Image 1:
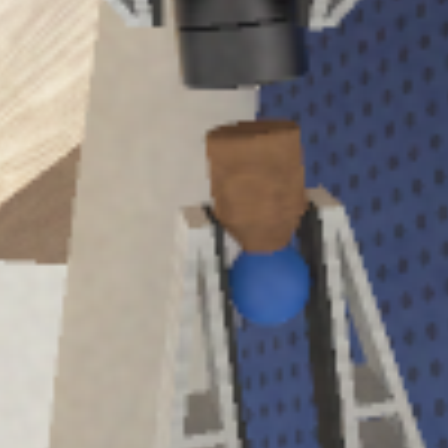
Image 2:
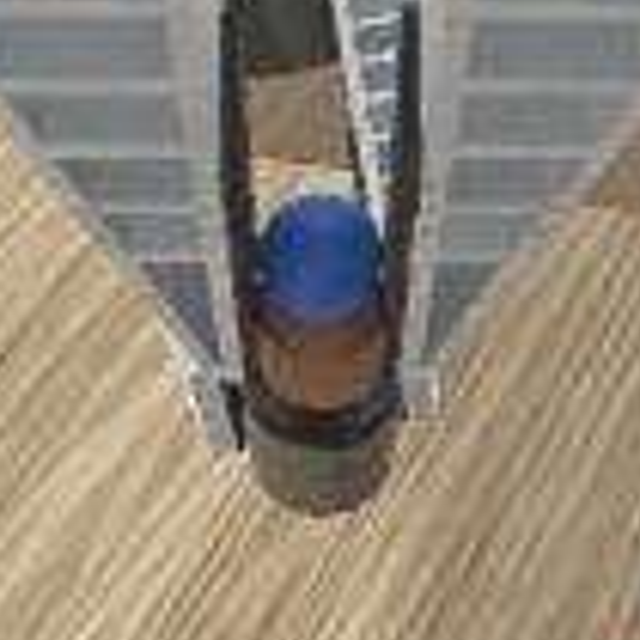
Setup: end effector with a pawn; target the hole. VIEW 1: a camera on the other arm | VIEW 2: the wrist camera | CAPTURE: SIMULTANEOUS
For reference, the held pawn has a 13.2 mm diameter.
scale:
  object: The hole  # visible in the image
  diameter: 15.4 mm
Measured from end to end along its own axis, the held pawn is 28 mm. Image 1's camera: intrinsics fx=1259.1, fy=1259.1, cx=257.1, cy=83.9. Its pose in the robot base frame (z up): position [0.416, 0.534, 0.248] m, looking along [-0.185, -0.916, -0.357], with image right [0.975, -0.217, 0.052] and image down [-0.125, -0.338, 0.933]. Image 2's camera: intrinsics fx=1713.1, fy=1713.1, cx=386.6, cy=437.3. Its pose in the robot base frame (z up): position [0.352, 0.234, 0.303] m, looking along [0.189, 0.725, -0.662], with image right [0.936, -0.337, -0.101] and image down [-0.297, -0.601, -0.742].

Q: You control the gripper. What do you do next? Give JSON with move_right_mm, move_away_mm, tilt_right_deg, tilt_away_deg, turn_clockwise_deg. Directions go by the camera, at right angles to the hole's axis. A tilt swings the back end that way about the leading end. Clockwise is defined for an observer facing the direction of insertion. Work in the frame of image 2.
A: {"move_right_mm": 0.0, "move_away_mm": 0.0, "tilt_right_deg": 0, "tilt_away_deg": 0, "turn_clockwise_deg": 0}
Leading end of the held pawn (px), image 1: [251, 127]
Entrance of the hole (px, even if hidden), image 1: [245, 78]
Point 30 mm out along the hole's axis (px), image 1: [269, 287]
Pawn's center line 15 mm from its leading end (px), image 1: [263, 232]
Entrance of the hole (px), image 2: [321, 374]
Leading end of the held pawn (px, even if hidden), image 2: [321, 350]
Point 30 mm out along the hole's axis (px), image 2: [321, 252]
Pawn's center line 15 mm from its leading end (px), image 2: [321, 289]
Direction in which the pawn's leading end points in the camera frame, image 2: [-0.03, 0.34, 0.94]
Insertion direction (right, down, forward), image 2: [-0.03, 0.34, 0.94]
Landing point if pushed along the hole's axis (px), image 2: [321, 374]
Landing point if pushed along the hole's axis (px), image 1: [245, 78]
